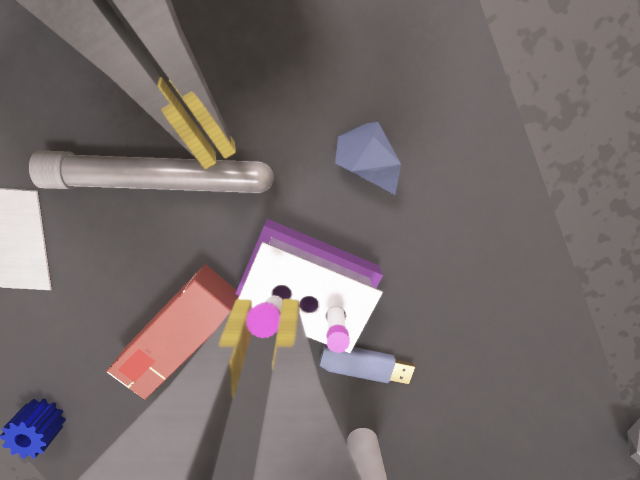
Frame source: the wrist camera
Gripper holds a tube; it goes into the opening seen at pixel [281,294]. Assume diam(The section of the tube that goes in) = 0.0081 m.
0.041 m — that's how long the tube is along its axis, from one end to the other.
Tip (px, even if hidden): (274, 305)
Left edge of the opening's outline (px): (272, 292)
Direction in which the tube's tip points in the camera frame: [-0.01, 0.05, 1.00]
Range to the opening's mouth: 20.1 cm
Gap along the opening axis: 30.3 mm
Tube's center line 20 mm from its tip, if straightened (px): (269, 332)
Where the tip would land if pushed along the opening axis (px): (280, 275)

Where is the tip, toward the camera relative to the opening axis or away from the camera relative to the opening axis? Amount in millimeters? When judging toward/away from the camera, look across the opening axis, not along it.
9.2 mm toward

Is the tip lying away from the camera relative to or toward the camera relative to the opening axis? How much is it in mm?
9.2 mm toward

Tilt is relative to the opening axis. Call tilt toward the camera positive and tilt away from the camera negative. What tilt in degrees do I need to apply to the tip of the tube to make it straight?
+21°

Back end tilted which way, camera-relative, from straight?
Toward the camera.
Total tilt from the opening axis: 21°
